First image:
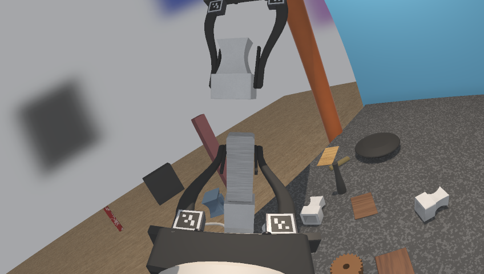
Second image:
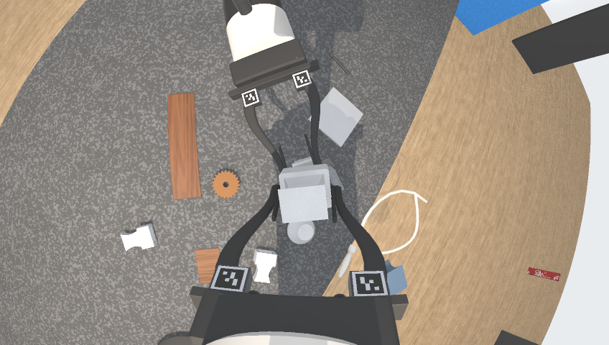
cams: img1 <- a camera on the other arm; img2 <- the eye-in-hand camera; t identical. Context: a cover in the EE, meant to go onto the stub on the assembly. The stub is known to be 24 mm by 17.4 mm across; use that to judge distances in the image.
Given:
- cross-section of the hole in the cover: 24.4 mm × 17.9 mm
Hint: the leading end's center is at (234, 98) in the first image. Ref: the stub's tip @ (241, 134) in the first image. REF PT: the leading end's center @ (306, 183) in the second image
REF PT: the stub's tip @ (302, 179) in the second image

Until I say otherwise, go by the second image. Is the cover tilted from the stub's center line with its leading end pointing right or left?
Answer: Left

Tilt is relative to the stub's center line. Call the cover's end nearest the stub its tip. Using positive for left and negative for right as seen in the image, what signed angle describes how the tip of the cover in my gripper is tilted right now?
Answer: 2°

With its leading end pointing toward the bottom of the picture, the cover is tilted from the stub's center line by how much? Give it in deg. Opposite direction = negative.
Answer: -4

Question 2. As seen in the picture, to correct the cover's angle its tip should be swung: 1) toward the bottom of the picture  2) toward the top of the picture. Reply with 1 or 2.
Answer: 1

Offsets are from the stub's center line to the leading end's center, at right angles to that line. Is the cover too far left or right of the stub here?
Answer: right

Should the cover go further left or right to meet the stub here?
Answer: left

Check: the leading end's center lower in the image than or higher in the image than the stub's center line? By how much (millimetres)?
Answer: 2 mm higher

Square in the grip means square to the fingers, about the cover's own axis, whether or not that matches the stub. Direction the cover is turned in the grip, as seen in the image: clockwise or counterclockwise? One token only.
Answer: counterclockwise

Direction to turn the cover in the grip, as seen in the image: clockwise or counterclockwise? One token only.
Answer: clockwise

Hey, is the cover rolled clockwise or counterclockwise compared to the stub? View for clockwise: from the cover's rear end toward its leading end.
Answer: Clockwise

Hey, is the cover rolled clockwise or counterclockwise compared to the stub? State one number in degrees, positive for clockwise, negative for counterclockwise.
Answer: +11
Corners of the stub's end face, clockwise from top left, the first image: (230, 131), (252, 132), (252, 136), (228, 135)
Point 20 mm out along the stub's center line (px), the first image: (241, 111)
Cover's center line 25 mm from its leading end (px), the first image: (234, 69)
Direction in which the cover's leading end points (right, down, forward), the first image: [-0.02, 0.98, 0.20]
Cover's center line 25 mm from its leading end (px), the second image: (305, 192)
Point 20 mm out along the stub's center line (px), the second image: (300, 183)
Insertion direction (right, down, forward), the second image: [0.08, -0.14, 0.99]
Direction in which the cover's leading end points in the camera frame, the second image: [0.05, -0.21, 0.98]
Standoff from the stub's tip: 31 mm
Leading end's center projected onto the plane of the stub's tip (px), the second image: (309, 177)
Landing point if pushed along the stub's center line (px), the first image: (234, 133)

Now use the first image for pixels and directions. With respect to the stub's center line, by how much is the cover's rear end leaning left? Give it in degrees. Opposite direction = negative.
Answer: 0
